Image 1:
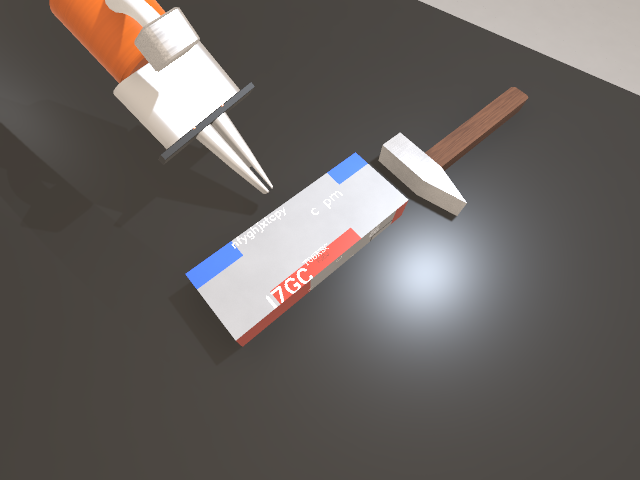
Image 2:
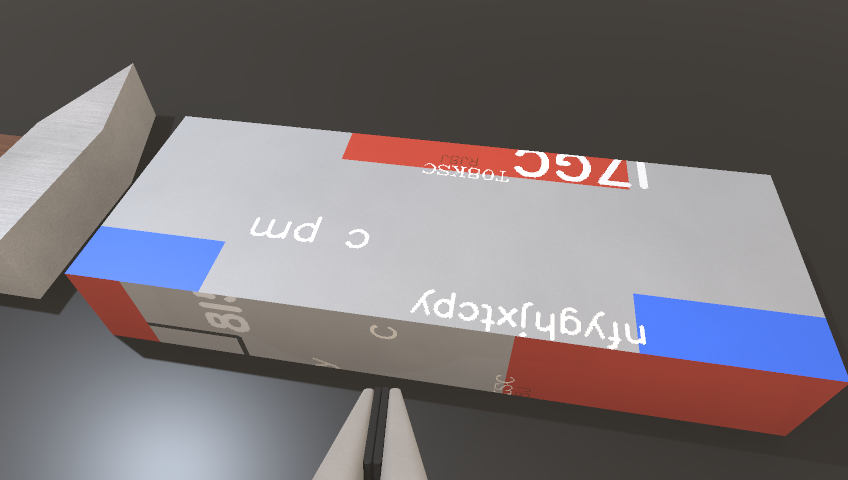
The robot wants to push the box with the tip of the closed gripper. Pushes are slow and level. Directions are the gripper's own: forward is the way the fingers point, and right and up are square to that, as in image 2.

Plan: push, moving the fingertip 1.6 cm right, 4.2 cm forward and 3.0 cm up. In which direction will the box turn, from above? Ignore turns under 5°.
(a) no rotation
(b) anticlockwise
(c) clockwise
a

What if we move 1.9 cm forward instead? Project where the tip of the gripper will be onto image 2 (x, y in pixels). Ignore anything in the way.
(385, 373)

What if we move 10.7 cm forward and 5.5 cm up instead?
(394, 150)
